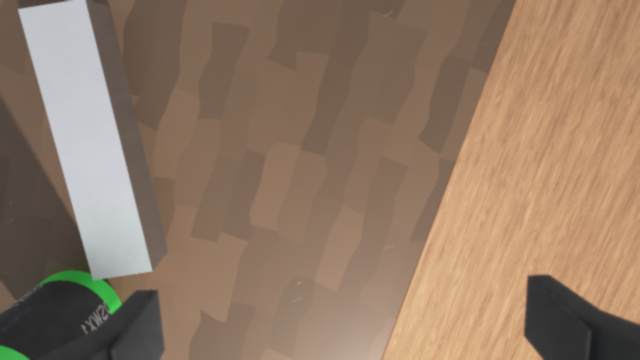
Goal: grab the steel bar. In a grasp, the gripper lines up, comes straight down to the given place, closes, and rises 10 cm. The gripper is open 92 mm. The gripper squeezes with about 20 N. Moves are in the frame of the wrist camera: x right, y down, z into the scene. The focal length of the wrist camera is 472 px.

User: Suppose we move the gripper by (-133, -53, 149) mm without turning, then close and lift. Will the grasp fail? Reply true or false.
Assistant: false

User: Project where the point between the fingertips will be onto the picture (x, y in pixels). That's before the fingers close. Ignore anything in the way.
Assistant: (97, 146)

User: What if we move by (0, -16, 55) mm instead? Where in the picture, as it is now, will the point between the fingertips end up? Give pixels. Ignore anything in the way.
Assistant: (336, 227)

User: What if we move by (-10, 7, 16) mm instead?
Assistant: (307, 321)
